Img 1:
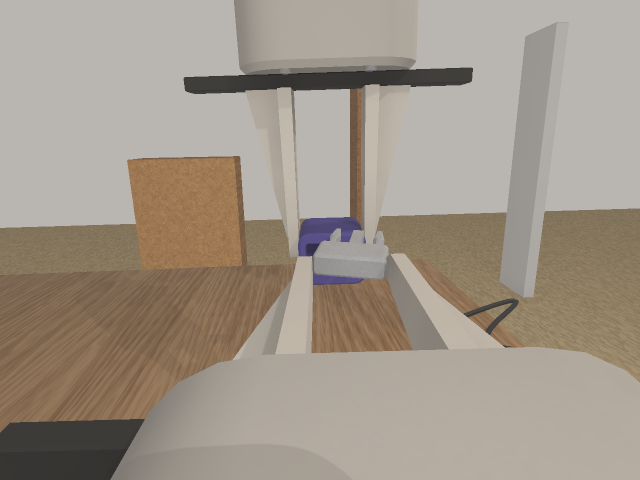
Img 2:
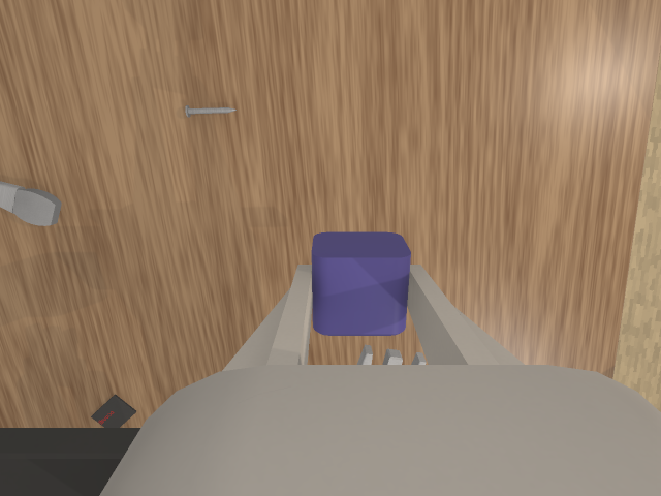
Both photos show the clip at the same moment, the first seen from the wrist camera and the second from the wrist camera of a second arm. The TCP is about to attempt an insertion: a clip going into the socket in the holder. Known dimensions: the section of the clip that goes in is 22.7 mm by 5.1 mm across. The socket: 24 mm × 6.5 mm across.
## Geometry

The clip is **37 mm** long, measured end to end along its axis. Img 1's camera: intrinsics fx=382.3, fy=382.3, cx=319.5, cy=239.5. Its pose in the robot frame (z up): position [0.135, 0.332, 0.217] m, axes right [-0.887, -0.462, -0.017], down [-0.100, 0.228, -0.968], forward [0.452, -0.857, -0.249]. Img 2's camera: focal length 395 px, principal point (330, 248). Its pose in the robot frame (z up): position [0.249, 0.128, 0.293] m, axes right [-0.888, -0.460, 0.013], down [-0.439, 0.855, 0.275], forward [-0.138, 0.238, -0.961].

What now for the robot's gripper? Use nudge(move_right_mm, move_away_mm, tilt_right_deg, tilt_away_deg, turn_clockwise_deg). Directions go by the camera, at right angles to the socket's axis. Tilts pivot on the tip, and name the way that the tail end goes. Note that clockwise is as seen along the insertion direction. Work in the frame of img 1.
nudge(-13.2, 6.2, 11, 2, -2)
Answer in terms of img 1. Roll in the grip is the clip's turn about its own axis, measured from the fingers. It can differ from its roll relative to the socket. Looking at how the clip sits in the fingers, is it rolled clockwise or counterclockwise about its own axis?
Clockwise
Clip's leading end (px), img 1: (358, 235)
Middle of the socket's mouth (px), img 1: (331, 249)
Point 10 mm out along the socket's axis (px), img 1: (332, 257)
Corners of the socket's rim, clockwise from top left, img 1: (305, 243), (357, 242), (357, 255), (305, 256)
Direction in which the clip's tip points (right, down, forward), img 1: [0.19, -0.32, 0.93]
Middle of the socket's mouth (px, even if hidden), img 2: (357, 325)
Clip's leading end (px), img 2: (395, 353)
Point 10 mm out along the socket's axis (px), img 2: (357, 349)
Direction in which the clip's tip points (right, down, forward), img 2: [0.19, -0.92, -0.34]
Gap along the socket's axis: 5.6 mm
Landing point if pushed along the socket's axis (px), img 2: (396, 338)
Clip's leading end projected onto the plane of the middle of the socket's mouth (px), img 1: (357, 231)
